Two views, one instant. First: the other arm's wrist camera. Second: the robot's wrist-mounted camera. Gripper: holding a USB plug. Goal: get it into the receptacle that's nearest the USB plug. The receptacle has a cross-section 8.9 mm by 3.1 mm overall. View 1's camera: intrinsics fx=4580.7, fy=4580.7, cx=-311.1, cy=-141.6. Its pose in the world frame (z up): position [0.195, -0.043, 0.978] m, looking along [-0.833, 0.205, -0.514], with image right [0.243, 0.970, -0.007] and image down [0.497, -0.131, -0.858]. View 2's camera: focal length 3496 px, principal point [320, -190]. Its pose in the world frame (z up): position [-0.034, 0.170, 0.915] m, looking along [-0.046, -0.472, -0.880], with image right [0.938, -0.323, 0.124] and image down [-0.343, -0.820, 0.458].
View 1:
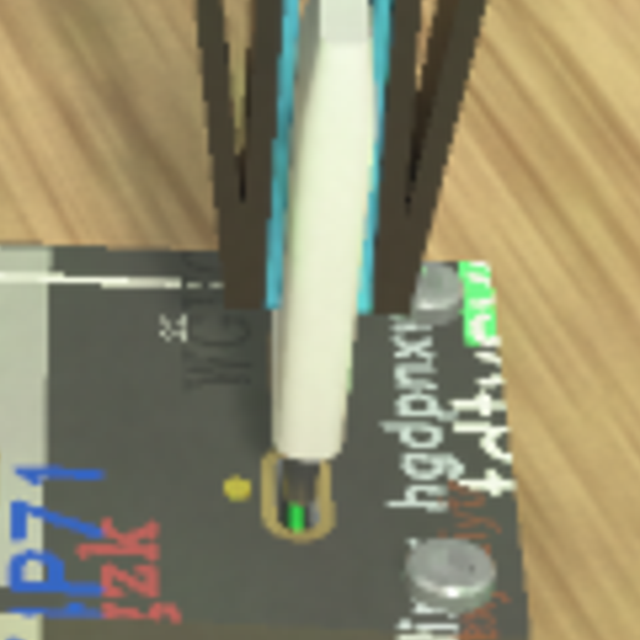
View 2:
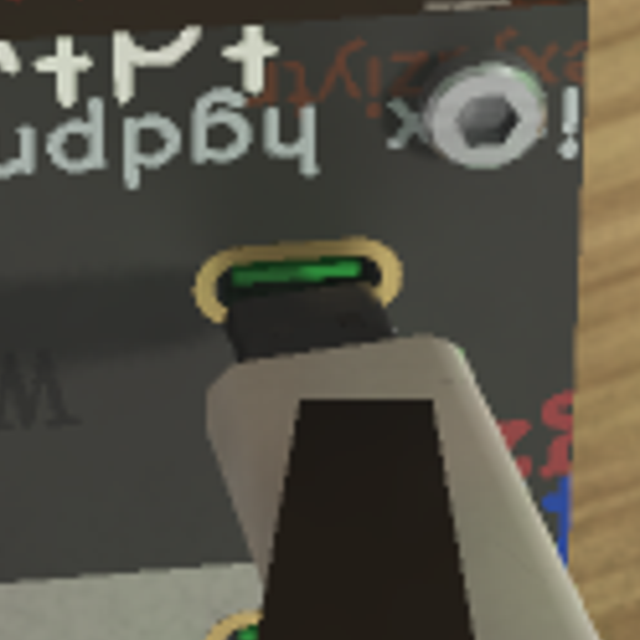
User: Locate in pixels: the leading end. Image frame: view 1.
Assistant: [298, 467]

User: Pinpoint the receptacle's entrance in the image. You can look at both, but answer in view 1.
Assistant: [296, 493]

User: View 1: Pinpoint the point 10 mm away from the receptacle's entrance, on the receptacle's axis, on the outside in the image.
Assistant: [304, 385]

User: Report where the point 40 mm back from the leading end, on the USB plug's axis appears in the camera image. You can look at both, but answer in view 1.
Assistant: [339, 50]

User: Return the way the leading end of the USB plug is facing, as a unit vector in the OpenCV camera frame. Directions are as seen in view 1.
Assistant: [0.01, 0.79, 0.61]

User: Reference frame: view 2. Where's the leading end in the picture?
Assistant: [299, 308]

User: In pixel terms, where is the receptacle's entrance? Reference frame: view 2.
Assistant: [298, 282]

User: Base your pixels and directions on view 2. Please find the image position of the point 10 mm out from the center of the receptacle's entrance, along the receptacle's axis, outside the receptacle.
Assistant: [321, 397]

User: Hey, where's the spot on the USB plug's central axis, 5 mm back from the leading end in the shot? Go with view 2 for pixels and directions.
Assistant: [323, 363]

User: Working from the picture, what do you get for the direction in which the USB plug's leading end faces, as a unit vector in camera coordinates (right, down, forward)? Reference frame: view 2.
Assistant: [-0.24, -0.44, 0.86]

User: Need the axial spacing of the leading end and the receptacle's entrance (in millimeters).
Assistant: 2.3 mm

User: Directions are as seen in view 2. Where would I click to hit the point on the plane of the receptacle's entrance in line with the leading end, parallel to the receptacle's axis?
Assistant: [294, 282]

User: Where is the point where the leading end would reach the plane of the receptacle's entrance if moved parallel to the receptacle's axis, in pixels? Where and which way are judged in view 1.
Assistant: [296, 492]

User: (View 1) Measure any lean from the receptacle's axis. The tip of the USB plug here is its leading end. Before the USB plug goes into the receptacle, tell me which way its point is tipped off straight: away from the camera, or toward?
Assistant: Away

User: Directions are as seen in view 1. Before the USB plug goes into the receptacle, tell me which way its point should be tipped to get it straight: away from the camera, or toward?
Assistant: Toward

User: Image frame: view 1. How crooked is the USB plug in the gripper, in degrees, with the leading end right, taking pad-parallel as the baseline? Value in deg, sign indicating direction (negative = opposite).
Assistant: 0
